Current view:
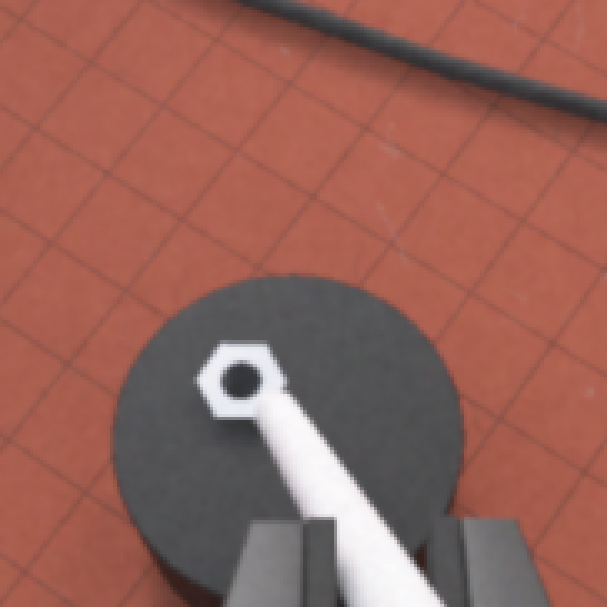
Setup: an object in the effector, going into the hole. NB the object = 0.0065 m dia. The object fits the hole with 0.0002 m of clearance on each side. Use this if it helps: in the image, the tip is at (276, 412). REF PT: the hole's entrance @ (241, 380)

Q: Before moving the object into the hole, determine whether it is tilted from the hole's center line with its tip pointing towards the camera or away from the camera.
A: away

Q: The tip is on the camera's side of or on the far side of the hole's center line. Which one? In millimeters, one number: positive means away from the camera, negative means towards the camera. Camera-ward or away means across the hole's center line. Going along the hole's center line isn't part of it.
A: -10.1

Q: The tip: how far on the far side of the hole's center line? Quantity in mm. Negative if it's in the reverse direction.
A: -10.1
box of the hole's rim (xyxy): [220, 360, 262, 400]
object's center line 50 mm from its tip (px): (314, 476)
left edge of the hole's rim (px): (220, 384)
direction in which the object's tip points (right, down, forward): [-0.10, -0.22, 0.97]
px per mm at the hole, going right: 6.3
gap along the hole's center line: 9.9 mm
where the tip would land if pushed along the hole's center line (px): (279, 434)
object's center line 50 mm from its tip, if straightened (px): (254, 261)
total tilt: 30°
